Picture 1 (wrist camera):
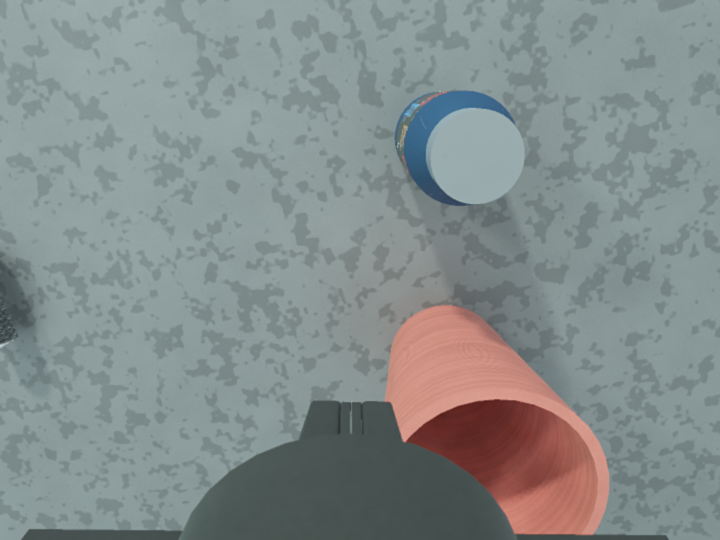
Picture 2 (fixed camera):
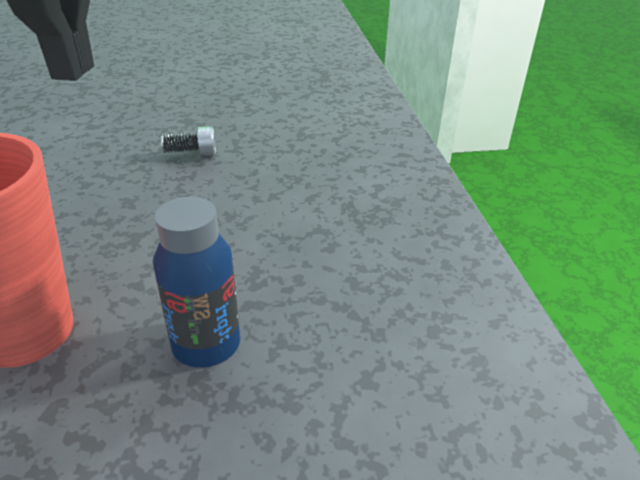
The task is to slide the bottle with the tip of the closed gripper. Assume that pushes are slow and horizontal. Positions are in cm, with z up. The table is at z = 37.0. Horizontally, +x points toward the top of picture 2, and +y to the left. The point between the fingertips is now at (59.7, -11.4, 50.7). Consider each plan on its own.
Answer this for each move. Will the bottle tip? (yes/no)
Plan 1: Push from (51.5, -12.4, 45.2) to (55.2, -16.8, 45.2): yes
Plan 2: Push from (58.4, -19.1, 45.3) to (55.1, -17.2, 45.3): yes
